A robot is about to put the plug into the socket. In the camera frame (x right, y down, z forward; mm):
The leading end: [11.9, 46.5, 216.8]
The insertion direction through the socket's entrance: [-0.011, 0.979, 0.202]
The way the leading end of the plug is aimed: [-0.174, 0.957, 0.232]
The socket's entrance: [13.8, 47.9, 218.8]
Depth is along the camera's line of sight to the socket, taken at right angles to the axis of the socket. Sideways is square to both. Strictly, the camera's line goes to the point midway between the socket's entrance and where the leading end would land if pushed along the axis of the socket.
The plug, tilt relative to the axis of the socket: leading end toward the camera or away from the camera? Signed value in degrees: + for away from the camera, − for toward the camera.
1.3

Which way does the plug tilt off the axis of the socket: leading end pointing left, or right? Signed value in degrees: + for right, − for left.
-9.5

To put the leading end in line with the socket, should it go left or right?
right

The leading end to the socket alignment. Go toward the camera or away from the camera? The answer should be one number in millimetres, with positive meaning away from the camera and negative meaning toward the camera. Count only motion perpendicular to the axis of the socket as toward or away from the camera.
1.8
